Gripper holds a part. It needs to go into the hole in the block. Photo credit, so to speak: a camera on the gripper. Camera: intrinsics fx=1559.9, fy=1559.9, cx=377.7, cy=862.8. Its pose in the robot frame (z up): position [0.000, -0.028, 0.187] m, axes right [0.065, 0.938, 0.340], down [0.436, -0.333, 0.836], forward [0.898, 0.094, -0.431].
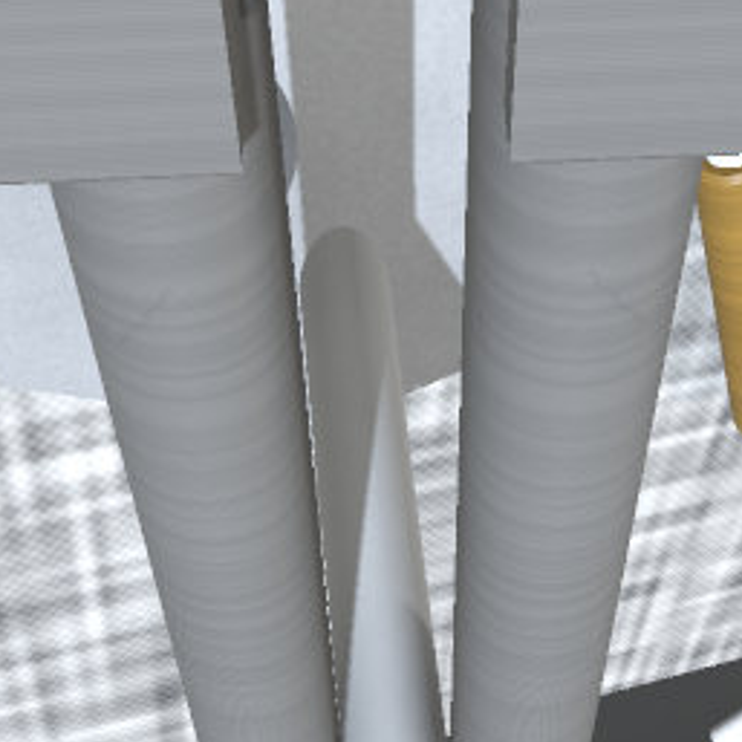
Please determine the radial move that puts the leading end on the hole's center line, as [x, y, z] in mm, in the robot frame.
[-7.5, -8.4, -2.1]
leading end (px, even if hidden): x=343, y=286
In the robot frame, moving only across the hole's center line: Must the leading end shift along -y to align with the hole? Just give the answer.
yes
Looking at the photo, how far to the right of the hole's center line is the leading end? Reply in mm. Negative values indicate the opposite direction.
+9
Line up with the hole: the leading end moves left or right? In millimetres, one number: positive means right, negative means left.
-9
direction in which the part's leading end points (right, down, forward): [-0.09, -0.90, 0.43]
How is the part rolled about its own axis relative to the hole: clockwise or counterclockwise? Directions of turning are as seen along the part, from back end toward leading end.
clockwise
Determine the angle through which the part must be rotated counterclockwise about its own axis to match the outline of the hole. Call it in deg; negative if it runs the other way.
+2
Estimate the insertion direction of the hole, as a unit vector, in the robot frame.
[0.00, 0.24, -0.97]
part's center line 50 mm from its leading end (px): x=389, y=704
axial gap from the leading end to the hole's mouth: 14 mm
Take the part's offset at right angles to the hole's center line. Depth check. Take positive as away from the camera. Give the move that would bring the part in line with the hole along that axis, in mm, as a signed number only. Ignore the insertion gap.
-7
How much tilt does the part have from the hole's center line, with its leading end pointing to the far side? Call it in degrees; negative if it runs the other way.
-1
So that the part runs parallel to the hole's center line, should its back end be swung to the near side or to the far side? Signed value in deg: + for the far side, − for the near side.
-1
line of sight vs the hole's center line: 39 deg
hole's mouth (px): x=240, y=140
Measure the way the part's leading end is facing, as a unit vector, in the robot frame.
[-0.02, 0.25, -0.97]
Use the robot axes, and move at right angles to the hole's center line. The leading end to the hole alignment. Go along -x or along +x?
-x
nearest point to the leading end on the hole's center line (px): x=249, y=238
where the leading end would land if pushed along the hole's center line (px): x=331, y=190
